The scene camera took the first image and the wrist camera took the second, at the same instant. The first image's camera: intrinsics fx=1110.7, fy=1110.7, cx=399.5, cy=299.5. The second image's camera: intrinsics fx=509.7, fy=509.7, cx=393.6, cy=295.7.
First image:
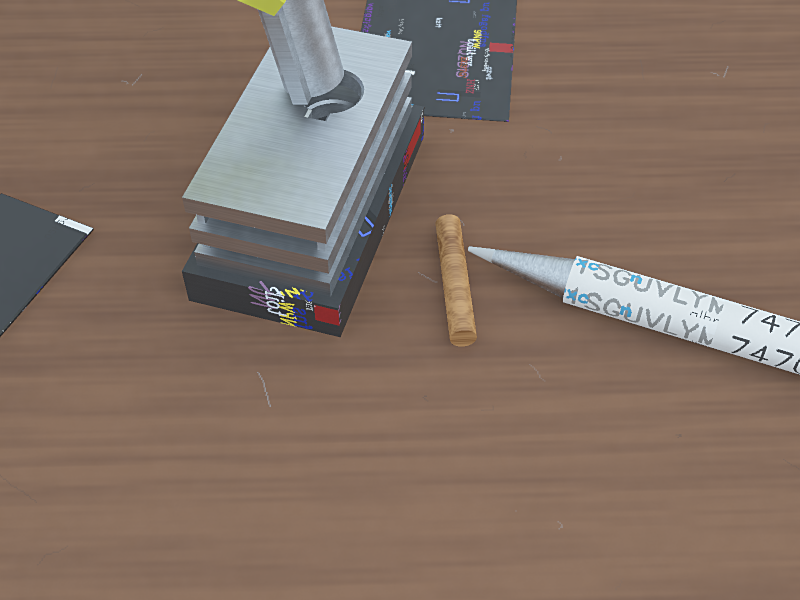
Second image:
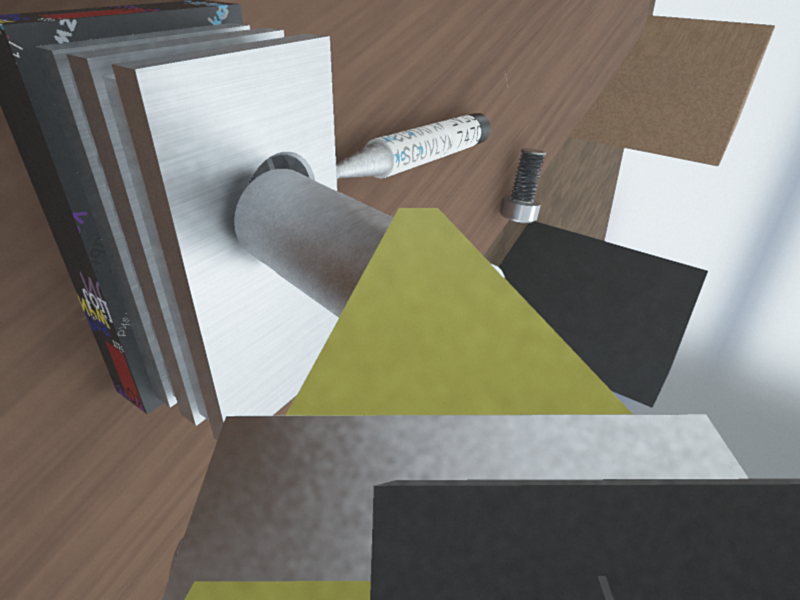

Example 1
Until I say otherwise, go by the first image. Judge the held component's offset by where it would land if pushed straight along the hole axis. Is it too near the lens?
No

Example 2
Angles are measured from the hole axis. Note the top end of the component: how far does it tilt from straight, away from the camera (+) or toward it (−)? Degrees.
5.2°

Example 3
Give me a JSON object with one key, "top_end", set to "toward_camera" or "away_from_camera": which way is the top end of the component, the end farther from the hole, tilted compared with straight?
{"top_end": "away_from_camera"}

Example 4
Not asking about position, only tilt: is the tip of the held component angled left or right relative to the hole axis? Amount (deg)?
right, 10.8 degrees

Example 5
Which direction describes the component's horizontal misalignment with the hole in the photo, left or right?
Left
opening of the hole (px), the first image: [330, 90]
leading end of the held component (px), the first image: [313, 78]
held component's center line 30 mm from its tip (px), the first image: [292, 11]
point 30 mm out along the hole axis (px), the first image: [325, 26]
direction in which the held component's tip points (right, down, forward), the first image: [0.20, 0.67, 0.72]
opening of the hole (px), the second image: [282, 201]
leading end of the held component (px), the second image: [277, 215]
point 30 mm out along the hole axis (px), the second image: [373, 234]
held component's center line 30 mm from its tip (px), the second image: [354, 260]
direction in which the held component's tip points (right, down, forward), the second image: [-0.68, -0.42, 0.60]
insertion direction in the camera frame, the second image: [-0.82, -0.34, 0.46]
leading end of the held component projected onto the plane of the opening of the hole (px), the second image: [265, 210]
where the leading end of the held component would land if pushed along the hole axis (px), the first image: [314, 87]
